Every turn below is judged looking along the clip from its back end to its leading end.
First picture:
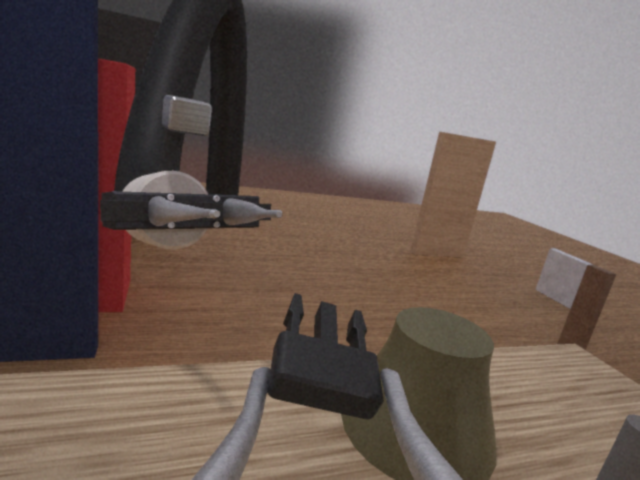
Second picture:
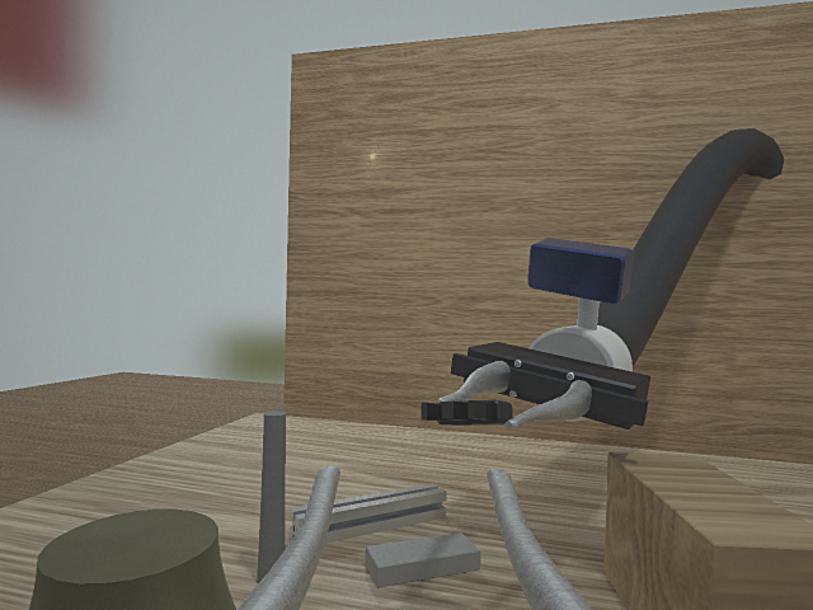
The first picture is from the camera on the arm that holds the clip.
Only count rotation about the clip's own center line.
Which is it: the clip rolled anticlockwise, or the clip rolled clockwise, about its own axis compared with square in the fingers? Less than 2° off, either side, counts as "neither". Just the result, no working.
clockwise
